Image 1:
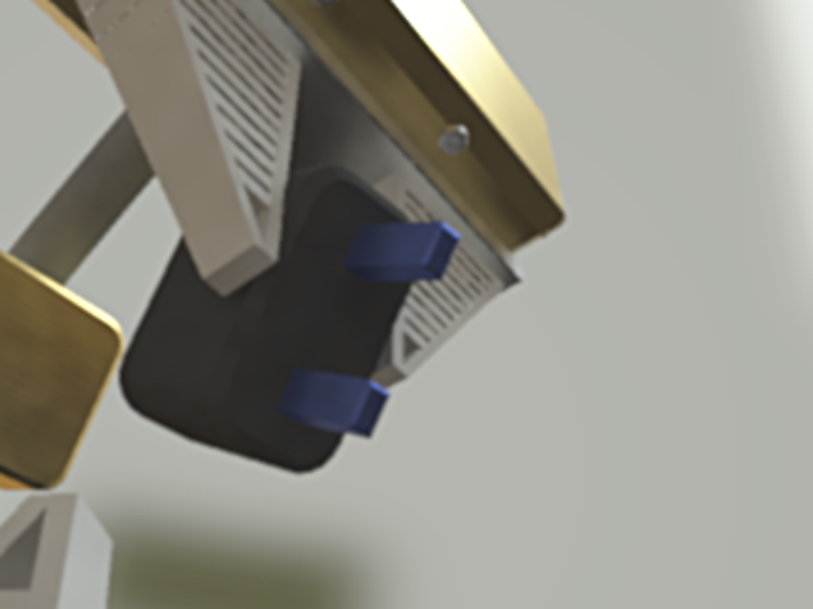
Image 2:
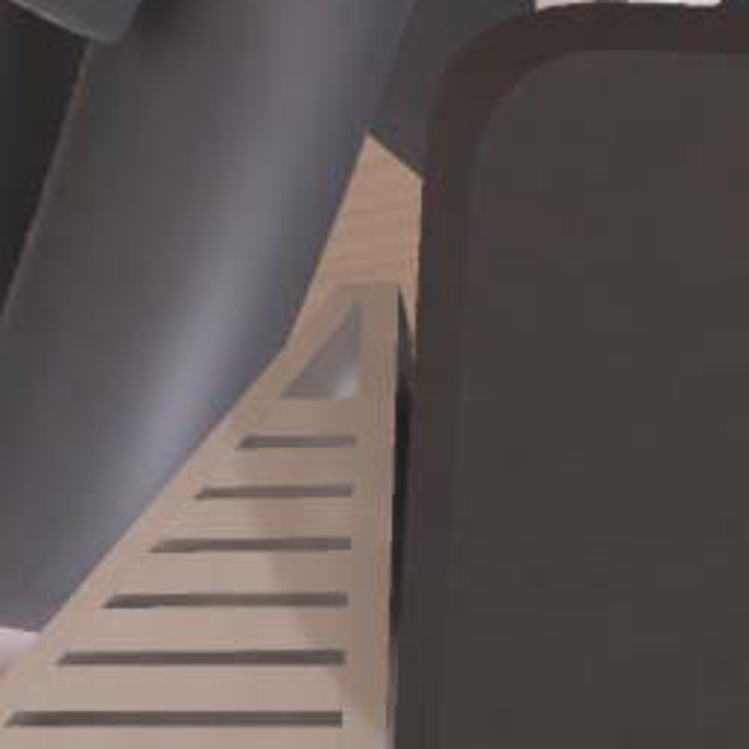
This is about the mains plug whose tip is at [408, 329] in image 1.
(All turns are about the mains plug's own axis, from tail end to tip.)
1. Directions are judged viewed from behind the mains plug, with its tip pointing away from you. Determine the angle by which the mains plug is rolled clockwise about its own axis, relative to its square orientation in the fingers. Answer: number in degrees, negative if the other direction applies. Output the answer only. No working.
+5

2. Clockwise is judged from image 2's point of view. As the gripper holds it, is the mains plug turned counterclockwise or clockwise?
Clockwise

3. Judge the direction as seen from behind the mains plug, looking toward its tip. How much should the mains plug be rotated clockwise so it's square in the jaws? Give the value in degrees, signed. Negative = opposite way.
-5

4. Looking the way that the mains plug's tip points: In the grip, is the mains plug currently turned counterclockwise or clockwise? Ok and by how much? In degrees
5° clockwise
